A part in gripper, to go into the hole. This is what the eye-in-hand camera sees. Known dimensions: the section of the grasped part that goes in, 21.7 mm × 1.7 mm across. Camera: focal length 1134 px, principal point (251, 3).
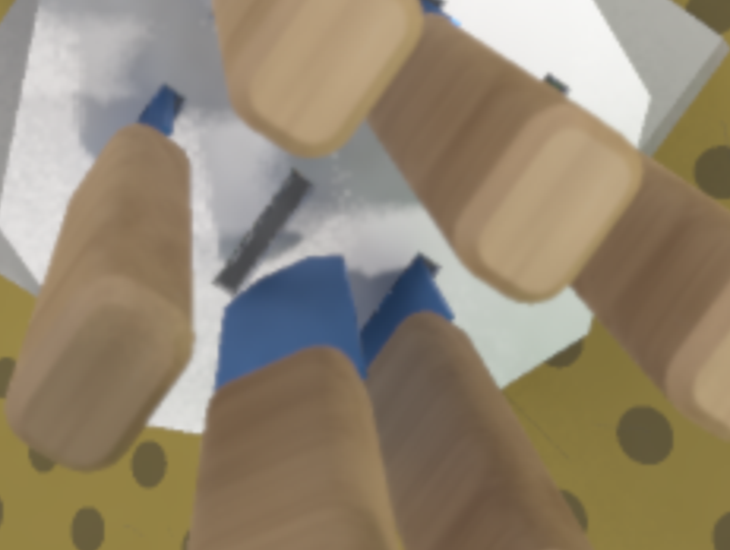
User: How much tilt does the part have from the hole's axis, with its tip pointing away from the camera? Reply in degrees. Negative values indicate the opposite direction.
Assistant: +3
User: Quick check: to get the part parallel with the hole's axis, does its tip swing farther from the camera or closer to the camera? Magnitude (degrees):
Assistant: closer, 3 degrees
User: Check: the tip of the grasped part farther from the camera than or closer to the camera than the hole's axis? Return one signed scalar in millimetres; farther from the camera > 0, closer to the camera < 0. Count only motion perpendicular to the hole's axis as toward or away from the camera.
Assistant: +5.0
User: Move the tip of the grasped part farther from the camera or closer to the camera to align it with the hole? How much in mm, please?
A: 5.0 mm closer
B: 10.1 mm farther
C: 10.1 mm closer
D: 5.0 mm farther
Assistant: A
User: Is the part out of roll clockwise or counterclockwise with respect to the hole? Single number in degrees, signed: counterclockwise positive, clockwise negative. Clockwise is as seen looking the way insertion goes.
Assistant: -30
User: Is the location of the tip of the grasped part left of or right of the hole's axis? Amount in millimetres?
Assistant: right, 2.0 mm
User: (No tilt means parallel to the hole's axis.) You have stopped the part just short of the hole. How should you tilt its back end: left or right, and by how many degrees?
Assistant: Right, 4°
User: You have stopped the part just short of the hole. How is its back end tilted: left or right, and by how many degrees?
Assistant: Left, 4°
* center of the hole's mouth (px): (264, 234)
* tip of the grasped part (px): (284, 269)
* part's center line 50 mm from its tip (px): (288, 400)
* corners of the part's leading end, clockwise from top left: (258, 278), (308, 256), (310, 260), (260, 282)
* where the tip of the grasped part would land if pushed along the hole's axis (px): (281, 258)
